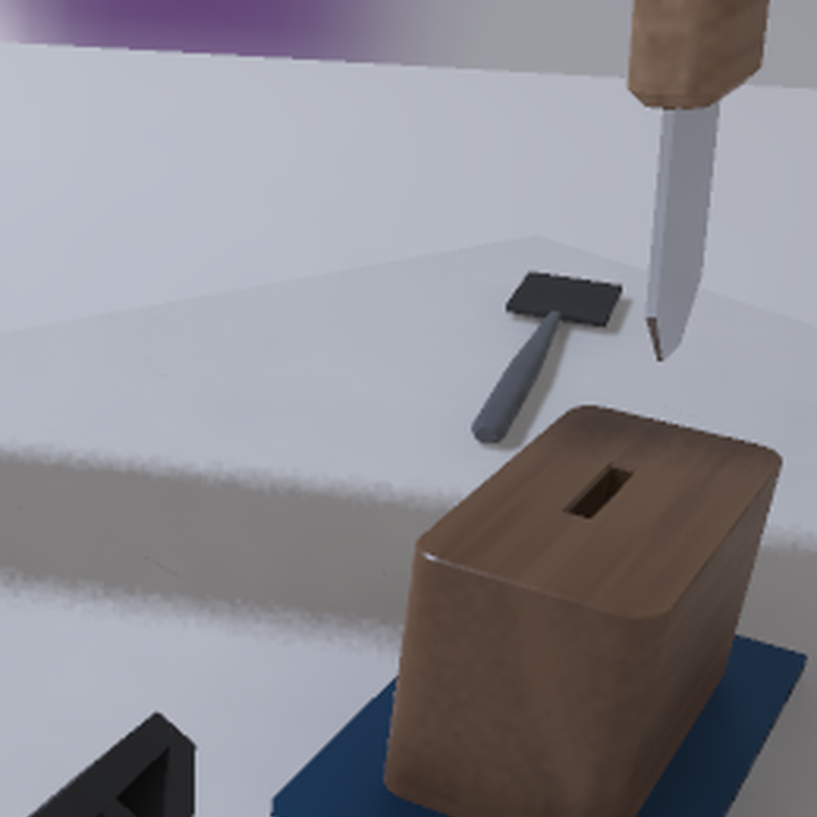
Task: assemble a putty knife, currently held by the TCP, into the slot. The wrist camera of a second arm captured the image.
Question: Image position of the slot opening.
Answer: [602, 489]

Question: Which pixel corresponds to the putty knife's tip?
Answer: [669, 352]

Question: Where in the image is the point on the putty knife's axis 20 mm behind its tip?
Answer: [683, 205]

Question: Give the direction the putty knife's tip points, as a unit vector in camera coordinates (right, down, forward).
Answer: [0.06, 0.83, 0.56]

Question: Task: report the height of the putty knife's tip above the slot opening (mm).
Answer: 25.0

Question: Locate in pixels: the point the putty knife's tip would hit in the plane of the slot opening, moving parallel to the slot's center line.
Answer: [632, 515]

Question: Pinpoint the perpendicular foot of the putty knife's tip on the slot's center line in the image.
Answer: [635, 330]

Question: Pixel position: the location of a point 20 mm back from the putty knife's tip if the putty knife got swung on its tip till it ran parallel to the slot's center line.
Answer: [701, 205]

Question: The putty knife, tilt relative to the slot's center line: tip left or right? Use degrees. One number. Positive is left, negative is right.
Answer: -7

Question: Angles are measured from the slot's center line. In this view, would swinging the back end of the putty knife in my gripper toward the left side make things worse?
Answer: Yes

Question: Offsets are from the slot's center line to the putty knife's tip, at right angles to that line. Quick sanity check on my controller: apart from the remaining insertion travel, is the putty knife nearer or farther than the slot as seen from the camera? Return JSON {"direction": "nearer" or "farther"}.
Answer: {"direction": "nearer"}

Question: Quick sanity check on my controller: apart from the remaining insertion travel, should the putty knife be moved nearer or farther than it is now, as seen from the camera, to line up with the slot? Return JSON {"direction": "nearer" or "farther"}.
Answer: {"direction": "farther"}

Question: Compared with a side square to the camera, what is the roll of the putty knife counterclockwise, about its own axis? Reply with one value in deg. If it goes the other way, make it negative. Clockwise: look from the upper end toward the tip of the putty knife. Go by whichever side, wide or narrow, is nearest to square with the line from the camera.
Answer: -16
